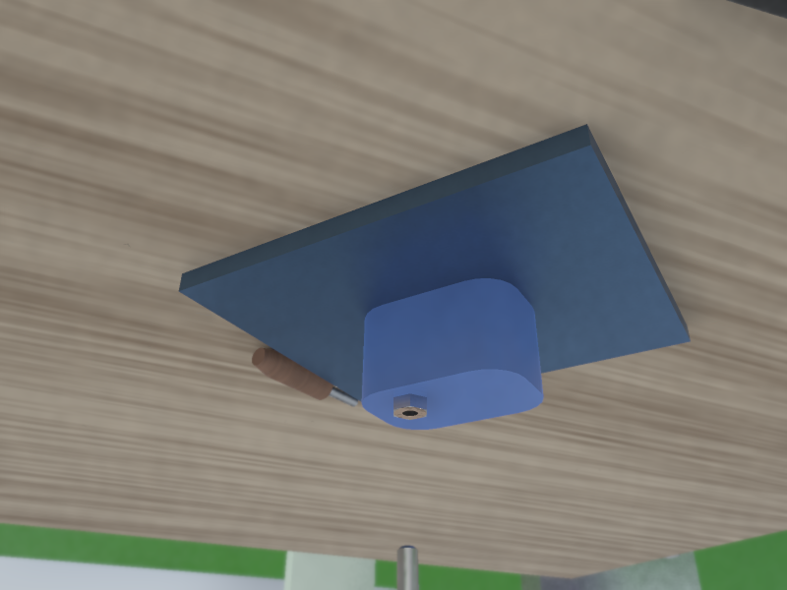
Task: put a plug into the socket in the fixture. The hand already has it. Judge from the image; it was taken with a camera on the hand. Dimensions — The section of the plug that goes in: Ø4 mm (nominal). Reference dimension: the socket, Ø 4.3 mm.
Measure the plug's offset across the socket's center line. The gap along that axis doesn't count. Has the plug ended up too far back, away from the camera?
No
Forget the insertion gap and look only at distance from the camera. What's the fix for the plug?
Move it away from the camera.
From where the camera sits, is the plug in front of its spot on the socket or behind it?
in front
